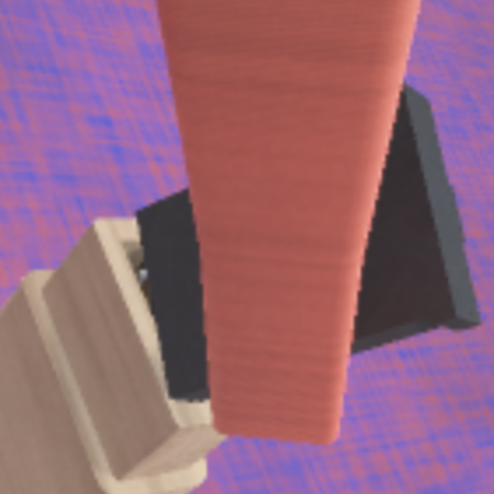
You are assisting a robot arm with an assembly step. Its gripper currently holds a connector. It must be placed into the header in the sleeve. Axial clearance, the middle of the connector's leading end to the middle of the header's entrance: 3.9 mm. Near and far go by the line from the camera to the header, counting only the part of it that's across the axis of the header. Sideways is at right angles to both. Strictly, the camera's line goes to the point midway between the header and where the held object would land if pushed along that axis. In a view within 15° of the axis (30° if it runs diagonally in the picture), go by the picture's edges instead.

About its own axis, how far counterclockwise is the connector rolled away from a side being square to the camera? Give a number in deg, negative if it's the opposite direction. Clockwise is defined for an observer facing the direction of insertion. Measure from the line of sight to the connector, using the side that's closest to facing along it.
-19

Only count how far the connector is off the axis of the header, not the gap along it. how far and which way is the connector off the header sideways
1.2 mm left

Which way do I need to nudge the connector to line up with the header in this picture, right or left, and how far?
Right, 1.2 mm

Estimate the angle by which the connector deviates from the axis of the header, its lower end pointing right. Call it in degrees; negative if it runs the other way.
-21

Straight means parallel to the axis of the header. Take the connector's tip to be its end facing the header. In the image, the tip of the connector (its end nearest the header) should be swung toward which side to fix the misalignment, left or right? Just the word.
right

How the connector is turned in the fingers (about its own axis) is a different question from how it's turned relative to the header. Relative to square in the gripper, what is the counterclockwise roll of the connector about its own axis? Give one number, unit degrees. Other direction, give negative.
32

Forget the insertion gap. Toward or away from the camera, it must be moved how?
Away from the camera

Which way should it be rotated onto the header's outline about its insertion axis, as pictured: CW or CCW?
CCW

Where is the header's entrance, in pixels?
[174, 317]

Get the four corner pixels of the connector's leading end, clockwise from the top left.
[133, 211], [165, 222], [199, 403], [167, 400]

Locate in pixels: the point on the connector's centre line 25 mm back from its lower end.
[409, 216]

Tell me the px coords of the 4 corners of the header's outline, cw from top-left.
[119, 239], [162, 239], [231, 396], [188, 402]

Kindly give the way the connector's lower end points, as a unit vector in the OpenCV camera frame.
[-0.82, 0.25, 0.52]

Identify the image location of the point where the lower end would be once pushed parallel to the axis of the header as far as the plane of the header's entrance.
[145, 329]

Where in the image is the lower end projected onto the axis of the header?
[195, 296]

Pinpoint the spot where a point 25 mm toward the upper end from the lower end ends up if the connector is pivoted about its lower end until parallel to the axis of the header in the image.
[332, 135]
